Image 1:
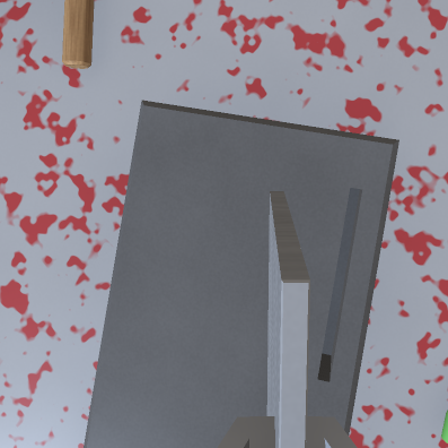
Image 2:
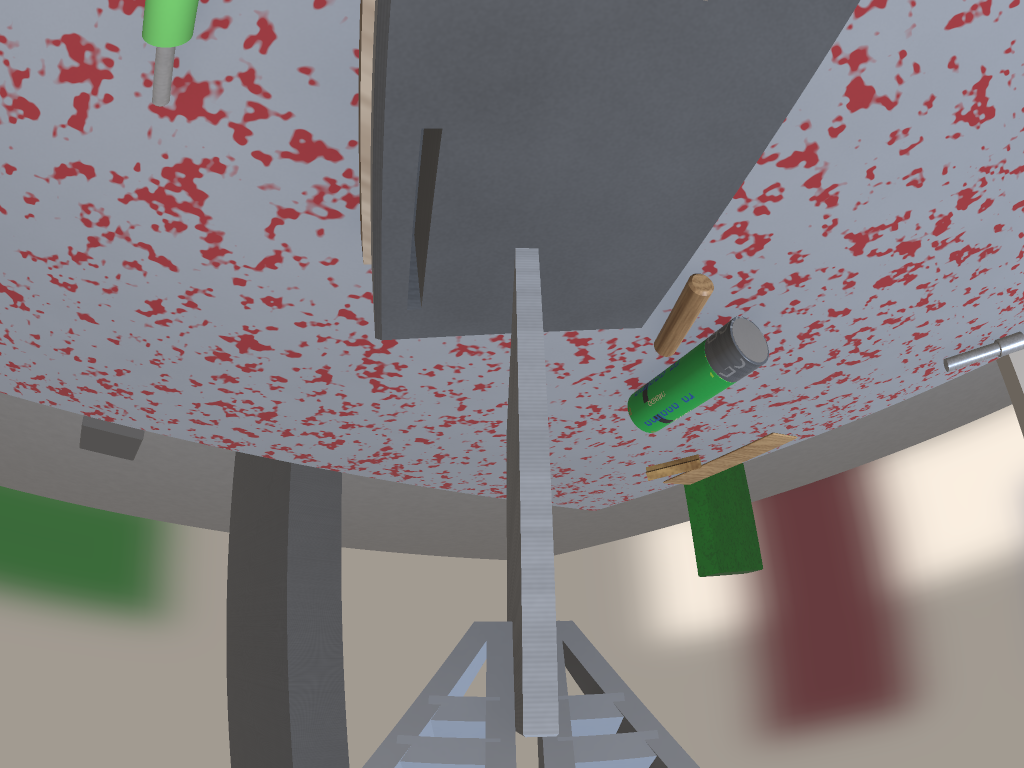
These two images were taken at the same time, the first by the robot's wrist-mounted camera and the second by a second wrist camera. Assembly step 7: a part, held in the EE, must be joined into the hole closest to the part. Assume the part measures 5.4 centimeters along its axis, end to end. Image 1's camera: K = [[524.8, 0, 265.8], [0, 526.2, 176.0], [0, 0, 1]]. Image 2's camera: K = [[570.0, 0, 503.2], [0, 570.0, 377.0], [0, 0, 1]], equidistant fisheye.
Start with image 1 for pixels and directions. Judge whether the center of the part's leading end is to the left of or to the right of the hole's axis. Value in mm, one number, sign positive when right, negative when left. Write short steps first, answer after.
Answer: Leading end at (275, 310), hole at (339, 284)
Gap along the axis ≈ 29.0 mm
Pushed straight in, it lands at (289, 284)
Its miss has a component of 50.9 px left
Scale that way ≈ 3.86 px/mm
Offset = 50.9 / 3.86 = 13.2 mm
Final answer: -13.2
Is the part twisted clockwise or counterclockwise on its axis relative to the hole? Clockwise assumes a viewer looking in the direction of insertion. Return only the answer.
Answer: Counterclockwise
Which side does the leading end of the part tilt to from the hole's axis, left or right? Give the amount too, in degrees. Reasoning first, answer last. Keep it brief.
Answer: Leading end at (275, 310)
30 mm back along its center line: (281, 388)
If it were straight, that would be at (250, 357)
The difference has a component of 30.9 px right
At about 6.59 px/mm, that's 30.9 / 6.59 = 4.7 mm
Its rear end leans asin(4.7 / 30) = 9° that way, so its leading end points left
Final answer: 9° left
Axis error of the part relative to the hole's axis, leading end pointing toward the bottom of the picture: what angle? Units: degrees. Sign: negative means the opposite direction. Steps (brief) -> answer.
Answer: Leading end at (275, 310)
30 mm back along its center line: (281, 388)
If it were straight, that would be at (250, 357)
The difference has a component of 30.7 px toward the bottom of the picture
At about 6.71 px/mm, that's 30.7 / 6.71 = 4.6 mm
Its rear end leans asin(4.6 / 30) = 9° that way, so its leading end points toward the top of the picture
Final answer: -9
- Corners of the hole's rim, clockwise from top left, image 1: (350, 187), (362, 189), (329, 382), (317, 379)
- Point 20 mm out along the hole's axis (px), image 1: (339, 301)
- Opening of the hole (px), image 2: (420, 235)
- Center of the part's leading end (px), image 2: (518, 363)
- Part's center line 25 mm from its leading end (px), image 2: (521, 513)
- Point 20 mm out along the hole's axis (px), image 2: (430, 327)
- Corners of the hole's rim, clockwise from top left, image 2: (421, 128), (442, 128), (421, 309), (407, 310)
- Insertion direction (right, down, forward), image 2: [-0.16, -0.89, 0.42]
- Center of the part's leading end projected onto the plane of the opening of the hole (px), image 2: (491, 225)
